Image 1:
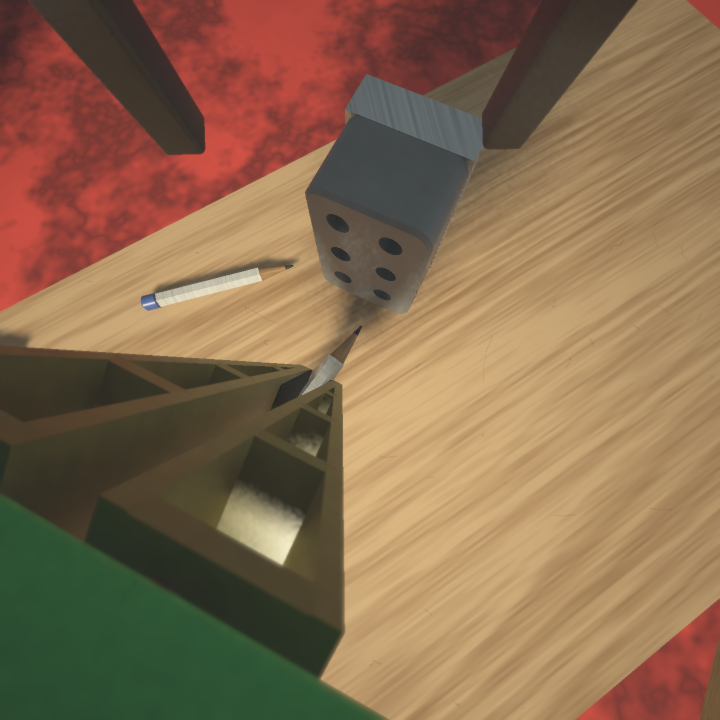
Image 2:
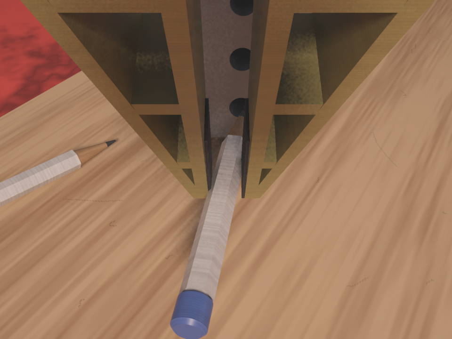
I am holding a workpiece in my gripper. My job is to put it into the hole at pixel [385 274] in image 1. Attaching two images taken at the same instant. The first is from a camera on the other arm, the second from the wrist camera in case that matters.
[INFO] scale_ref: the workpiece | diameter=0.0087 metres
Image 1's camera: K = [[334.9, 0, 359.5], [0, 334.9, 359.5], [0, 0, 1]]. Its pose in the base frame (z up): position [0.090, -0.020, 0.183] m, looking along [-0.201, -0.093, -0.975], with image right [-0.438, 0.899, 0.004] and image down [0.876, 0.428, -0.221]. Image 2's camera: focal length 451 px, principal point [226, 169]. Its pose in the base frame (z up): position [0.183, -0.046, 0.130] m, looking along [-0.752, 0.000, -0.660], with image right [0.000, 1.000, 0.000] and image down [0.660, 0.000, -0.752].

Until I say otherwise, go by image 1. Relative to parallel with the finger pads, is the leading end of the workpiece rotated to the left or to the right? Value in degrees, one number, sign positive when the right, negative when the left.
+10
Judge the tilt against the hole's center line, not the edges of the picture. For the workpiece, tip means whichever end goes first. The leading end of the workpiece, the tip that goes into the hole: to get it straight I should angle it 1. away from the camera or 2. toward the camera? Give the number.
1
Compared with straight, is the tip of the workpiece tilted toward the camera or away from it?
The tip is tilted 2° toward the camera.
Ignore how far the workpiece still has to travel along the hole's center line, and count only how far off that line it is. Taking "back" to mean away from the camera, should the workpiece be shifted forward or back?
forward
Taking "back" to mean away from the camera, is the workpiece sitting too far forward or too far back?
too far back
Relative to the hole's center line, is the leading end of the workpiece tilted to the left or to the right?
right
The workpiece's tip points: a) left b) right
b
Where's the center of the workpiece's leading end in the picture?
[361, 326]
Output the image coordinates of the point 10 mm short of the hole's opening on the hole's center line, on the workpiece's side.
[376, 293]
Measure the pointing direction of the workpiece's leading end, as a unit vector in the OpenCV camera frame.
[0.58, -0.79, 0.17]
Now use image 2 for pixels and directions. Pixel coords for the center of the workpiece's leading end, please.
[243, 111]
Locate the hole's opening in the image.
[242, 59]
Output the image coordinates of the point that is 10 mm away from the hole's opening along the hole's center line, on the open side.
[242, 72]
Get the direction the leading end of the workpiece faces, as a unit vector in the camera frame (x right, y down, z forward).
[0.17, -0.66, 0.73]
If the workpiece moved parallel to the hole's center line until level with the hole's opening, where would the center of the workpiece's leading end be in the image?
[241, 77]
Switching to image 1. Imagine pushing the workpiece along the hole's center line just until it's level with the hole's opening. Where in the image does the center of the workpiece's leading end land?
[384, 282]
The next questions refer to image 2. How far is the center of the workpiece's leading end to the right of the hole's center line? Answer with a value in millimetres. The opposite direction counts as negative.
-1
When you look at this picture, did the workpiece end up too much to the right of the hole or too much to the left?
left
